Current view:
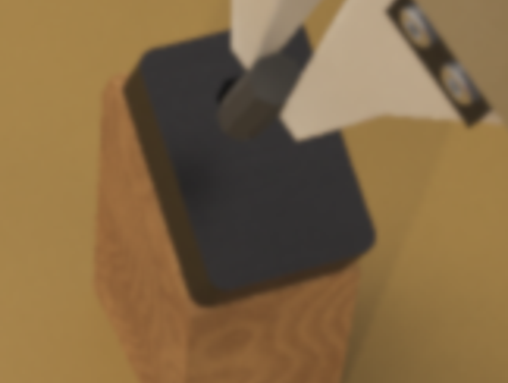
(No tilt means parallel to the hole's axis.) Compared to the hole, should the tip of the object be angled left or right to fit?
Left.
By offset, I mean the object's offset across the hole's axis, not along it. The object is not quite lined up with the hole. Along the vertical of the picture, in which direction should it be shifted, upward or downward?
Upward
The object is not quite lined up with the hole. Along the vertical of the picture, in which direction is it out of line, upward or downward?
Downward
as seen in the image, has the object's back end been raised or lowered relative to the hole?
it's been lowered.
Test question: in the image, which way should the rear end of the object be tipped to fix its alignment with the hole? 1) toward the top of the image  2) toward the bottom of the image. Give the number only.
1
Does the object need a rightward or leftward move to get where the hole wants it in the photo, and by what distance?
Rightward, 5 mm
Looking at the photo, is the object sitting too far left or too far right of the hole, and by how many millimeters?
Too far left, 5 mm
